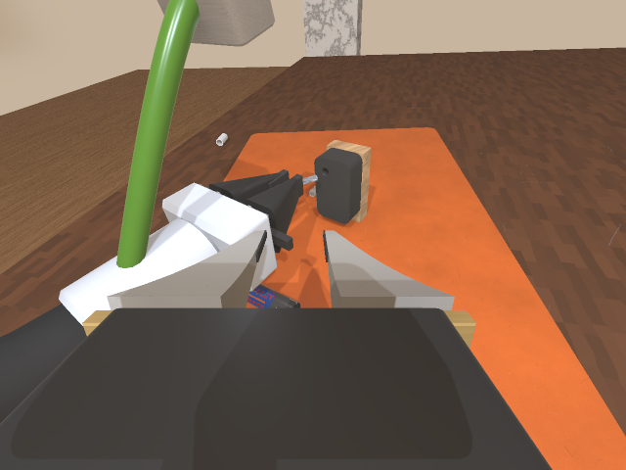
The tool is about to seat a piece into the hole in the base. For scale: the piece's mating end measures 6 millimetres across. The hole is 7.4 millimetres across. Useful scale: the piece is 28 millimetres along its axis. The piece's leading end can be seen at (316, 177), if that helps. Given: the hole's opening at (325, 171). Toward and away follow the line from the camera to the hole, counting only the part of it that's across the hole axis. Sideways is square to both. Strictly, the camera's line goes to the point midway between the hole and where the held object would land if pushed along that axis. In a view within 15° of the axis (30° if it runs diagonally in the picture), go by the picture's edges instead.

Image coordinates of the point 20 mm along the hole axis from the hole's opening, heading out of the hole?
(313, 181)
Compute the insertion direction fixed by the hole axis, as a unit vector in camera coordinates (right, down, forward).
[0.59, -0.55, 0.59]
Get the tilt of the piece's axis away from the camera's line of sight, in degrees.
72°
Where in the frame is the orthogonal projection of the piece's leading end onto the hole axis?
(320, 175)
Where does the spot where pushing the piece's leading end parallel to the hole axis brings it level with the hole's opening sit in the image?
(321, 173)
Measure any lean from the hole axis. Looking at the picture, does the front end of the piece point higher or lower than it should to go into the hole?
lower
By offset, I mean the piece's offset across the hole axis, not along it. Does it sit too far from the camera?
Yes.
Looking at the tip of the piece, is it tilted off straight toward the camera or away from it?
Toward
